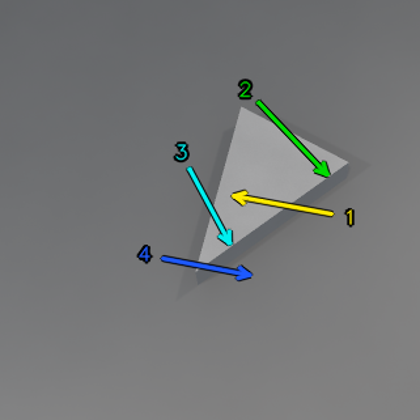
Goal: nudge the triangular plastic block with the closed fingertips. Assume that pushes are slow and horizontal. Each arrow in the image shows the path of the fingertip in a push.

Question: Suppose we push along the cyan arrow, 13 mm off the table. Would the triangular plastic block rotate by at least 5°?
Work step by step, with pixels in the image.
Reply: The push goes from (189, 168) to (229, 243).
In the image, it goes mostly down.
The center of mass is at (263, 185).
The push's line passes left of the center of mass.
Pushing down, left of the center of mass, turns it counterclockwise.
Answer: Yes.
